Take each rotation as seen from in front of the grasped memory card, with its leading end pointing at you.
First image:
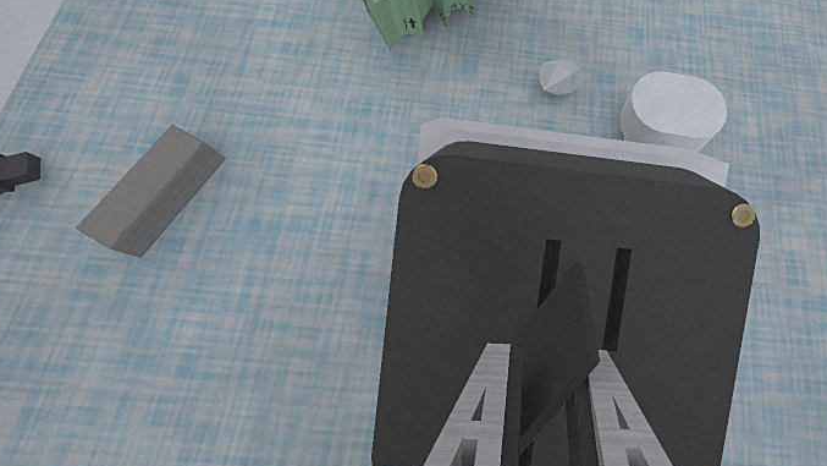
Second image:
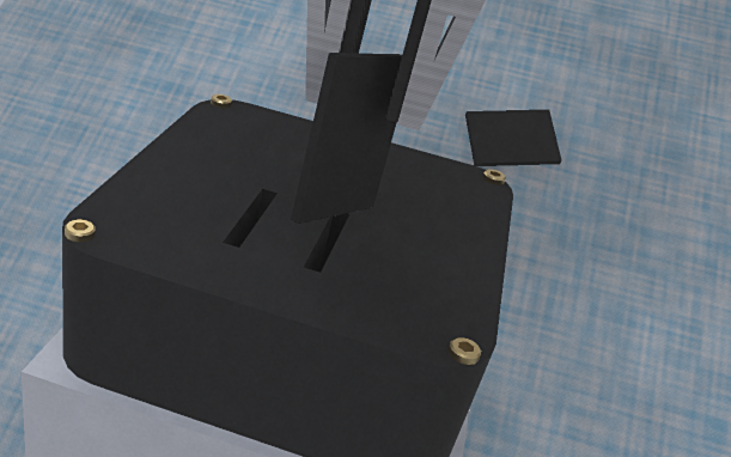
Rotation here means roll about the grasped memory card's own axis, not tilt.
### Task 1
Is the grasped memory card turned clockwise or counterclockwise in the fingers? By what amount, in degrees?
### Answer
Counterclockwise, 31.3°
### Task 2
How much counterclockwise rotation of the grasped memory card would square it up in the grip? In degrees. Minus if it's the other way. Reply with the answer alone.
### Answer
-31.3
